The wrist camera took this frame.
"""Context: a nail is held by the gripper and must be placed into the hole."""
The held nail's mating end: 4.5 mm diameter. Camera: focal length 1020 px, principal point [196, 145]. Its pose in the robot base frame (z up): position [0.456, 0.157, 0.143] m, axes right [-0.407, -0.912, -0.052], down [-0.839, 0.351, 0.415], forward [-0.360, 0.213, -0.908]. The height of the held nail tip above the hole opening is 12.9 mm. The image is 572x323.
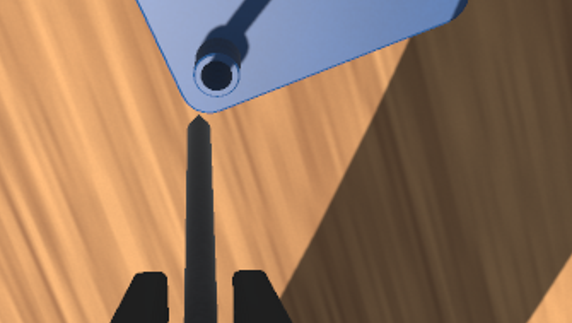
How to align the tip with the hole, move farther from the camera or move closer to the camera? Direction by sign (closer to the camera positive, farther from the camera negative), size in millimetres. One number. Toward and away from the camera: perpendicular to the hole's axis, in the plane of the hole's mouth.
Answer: 3.9
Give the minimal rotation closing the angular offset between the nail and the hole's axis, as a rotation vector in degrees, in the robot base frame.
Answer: [-3, 0, 0]
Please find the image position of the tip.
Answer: [198, 116]
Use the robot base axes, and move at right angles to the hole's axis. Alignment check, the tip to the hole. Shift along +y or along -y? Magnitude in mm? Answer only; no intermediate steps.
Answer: -y, 4.2 mm
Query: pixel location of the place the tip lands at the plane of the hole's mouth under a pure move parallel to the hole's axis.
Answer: [201, 92]
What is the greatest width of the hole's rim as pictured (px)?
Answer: 32 px
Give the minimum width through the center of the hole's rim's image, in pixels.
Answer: 30 px
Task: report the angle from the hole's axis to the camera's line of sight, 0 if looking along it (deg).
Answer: 21°
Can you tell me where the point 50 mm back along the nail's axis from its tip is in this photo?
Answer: [200, 241]
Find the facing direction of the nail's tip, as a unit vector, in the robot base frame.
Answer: [0.01, 0.06, -1.00]
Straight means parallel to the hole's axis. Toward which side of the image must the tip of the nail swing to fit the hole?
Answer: Right
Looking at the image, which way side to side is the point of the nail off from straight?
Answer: Left
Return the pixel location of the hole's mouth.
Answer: [216, 75]
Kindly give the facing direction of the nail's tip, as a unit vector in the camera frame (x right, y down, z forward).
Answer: [0.00, -0.40, 0.92]
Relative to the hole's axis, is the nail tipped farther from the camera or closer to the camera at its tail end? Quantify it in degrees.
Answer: closer, 1°
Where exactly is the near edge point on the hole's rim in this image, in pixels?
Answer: [218, 60]
